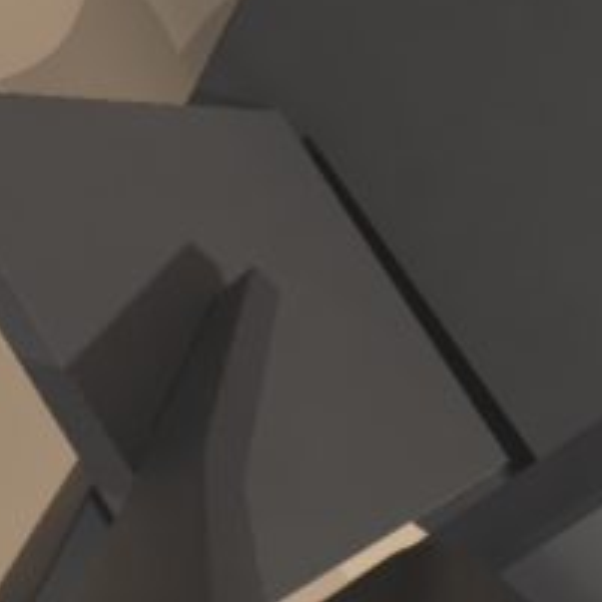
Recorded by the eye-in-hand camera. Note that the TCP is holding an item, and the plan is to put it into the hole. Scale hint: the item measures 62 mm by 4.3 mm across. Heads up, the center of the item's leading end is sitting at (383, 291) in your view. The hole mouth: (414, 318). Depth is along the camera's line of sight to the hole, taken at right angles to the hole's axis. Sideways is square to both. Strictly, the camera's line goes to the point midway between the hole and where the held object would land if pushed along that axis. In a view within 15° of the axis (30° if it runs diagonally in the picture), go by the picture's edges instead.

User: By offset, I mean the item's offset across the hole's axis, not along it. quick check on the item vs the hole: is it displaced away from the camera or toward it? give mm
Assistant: away from the camera, 1.3 mm
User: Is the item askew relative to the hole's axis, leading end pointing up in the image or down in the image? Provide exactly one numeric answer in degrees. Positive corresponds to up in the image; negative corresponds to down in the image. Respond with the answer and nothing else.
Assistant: -4
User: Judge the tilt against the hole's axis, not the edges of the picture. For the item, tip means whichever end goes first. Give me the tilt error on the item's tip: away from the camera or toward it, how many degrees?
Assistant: Toward the camera, 5°
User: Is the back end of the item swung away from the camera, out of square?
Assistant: Yes
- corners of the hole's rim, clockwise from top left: (276, 157), (307, 132), (553, 481), (520, 503)
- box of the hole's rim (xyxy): [276, 132, 553, 503]
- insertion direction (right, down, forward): [0.21, -0.14, 0.97]
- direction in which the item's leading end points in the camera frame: [0.31, -0.11, 0.94]
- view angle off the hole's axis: 20°
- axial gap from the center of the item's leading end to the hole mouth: 4.2 mm
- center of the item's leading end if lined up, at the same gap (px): (405, 322)
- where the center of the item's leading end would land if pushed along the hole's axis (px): (392, 288)
